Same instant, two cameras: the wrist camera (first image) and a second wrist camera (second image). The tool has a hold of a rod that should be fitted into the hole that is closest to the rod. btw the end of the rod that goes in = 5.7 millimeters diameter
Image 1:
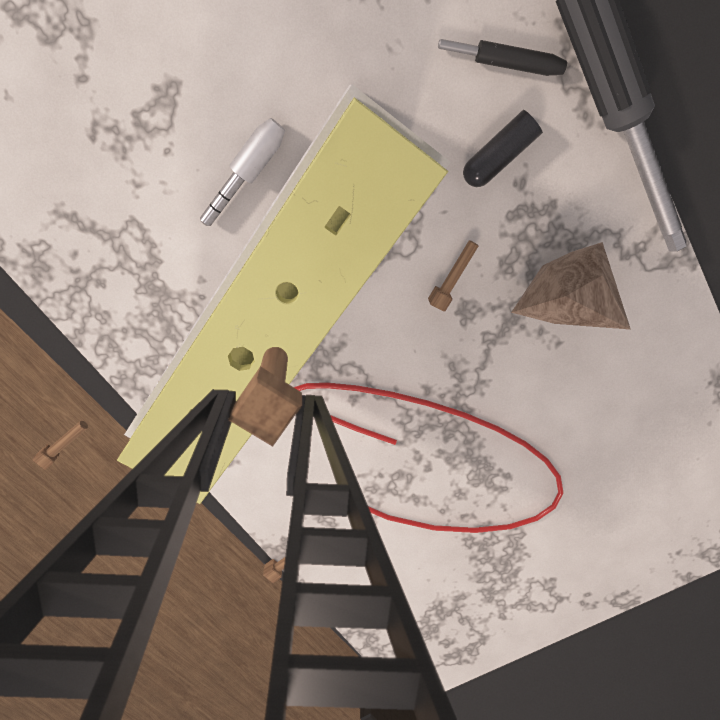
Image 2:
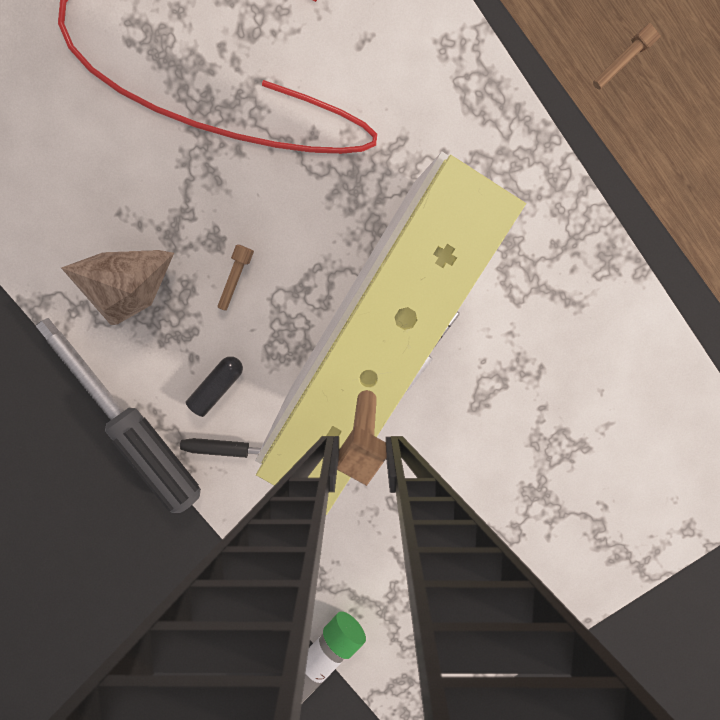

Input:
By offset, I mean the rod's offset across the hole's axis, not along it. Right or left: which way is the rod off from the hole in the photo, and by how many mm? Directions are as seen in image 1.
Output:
Right, 1 mm

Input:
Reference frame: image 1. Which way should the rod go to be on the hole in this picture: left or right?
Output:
left

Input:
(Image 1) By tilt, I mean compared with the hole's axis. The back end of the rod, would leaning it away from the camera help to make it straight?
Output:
Yes

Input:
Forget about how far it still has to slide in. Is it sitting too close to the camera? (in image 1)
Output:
No
